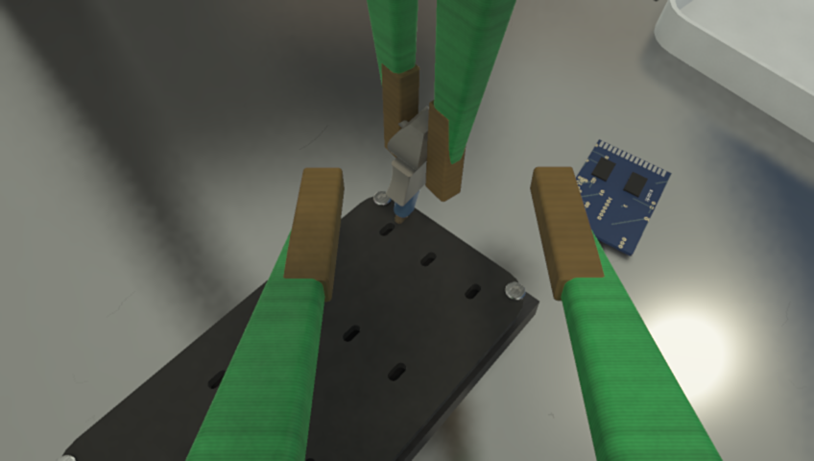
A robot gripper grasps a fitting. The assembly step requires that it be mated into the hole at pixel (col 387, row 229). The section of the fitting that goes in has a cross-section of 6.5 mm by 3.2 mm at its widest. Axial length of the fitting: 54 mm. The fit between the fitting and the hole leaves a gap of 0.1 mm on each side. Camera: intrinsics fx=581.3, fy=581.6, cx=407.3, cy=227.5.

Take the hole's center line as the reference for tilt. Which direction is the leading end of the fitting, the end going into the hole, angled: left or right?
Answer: left

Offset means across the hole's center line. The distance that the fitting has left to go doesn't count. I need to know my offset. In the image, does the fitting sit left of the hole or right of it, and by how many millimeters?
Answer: Right of it, 5.5 mm

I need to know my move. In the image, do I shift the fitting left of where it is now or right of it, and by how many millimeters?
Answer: Left of it, 5.5 mm

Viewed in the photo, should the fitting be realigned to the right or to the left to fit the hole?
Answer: Left

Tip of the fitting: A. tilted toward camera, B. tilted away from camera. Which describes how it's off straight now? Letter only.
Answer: B

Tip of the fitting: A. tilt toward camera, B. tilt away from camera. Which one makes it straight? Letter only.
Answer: A

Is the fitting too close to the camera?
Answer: No.

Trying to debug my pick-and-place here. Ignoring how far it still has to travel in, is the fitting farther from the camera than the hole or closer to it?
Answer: Farther

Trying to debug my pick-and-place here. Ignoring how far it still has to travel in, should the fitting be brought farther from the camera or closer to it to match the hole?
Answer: Closer

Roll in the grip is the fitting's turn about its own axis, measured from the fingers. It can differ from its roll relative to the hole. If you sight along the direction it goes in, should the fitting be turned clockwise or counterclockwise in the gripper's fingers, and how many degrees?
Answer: Clockwise, 15 degrees
